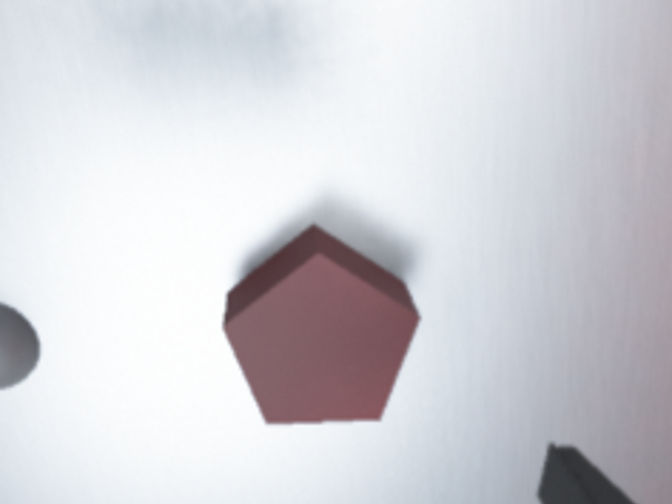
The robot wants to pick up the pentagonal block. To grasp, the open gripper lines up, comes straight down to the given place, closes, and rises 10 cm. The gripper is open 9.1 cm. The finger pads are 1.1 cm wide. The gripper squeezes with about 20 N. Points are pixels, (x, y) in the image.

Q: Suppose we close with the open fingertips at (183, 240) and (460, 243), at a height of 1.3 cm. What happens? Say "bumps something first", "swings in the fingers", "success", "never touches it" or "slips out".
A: slips out
